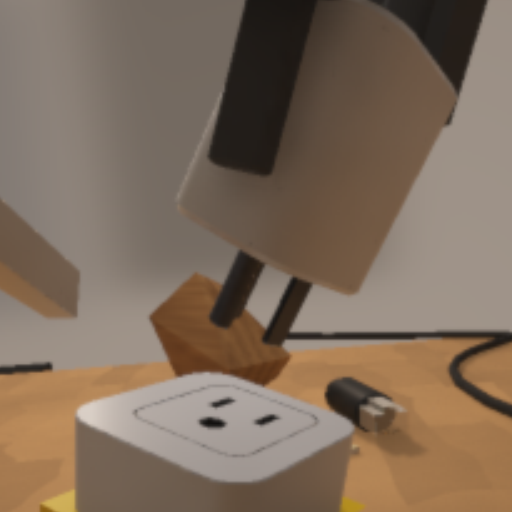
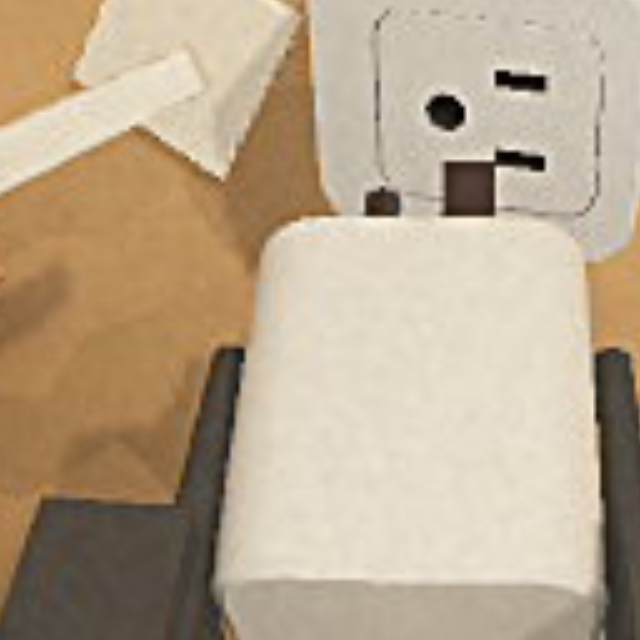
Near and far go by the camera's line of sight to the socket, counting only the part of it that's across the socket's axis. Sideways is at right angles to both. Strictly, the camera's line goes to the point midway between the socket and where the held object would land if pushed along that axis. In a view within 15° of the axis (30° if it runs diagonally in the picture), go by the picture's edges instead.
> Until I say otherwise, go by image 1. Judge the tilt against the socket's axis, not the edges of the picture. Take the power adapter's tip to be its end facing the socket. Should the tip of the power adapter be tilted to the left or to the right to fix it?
The tip should be tilted to the right.
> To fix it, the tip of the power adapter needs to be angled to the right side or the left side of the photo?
It needs to be angled to the right side.
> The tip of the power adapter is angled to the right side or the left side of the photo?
It is angled to the left side.
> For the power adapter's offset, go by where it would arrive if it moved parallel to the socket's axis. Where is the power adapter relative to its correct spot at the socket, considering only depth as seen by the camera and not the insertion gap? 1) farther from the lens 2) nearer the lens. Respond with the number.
2
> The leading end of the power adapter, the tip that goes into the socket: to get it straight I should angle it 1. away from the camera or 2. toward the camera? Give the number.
1
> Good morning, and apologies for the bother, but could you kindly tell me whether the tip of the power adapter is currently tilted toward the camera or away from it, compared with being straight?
Toward
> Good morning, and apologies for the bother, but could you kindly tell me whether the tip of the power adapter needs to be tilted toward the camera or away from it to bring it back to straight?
Away
